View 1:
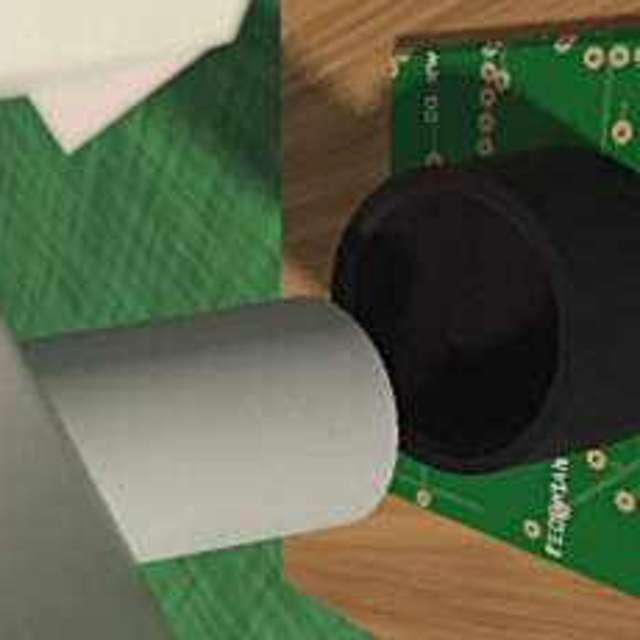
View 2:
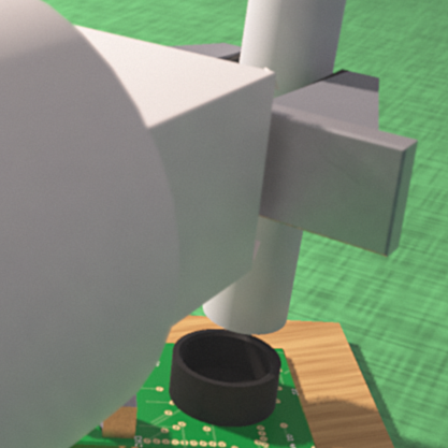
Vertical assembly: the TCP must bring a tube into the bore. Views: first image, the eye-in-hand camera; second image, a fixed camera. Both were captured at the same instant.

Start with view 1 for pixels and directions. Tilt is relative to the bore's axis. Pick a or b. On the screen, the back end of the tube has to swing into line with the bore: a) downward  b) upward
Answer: a

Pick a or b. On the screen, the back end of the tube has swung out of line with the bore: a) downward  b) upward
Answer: b

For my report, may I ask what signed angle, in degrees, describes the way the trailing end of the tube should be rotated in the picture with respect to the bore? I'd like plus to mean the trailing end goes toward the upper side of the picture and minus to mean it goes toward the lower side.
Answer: -2°

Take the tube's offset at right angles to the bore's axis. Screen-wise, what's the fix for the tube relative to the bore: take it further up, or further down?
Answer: Take it further up on the screen.

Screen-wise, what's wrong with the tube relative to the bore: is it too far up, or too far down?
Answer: It's too far down on the screen.

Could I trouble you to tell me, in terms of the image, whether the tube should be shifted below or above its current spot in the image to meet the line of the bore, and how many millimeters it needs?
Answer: Above, 5.4 mm

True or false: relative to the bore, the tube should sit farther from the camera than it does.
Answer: False
